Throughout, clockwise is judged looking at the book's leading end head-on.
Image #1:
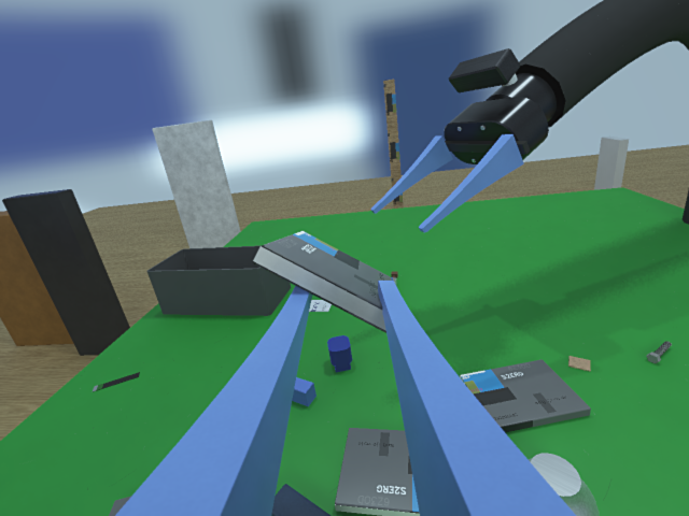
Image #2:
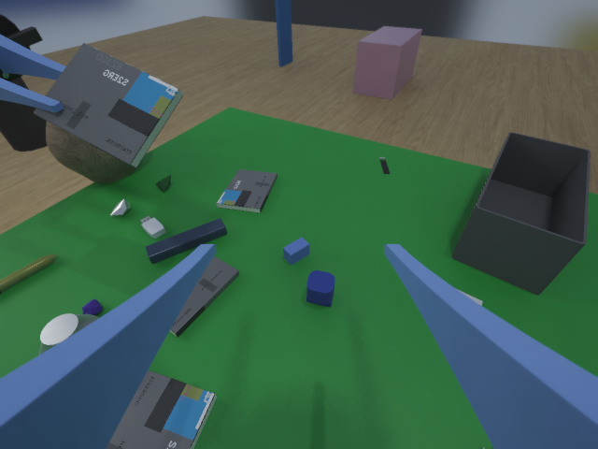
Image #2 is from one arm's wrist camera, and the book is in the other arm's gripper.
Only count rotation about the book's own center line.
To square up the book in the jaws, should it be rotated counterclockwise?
No
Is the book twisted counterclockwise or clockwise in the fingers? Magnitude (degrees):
28° counterclockwise
